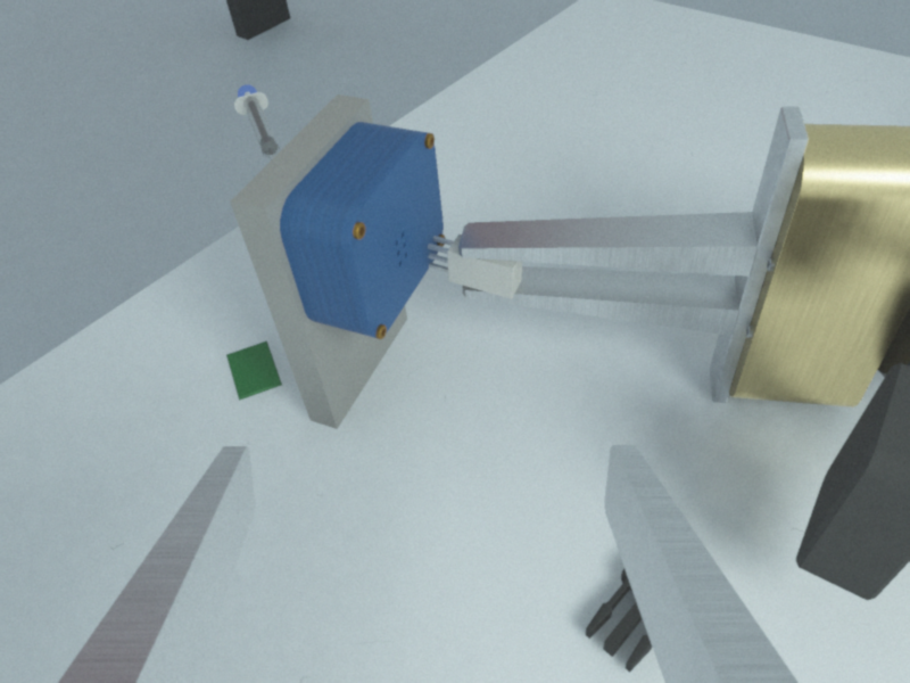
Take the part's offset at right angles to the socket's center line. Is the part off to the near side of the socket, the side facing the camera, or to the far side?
far

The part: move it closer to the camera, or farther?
Closer

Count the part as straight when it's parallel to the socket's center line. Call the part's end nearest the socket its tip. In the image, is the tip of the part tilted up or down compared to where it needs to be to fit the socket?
up

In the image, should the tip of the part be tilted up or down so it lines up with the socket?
down
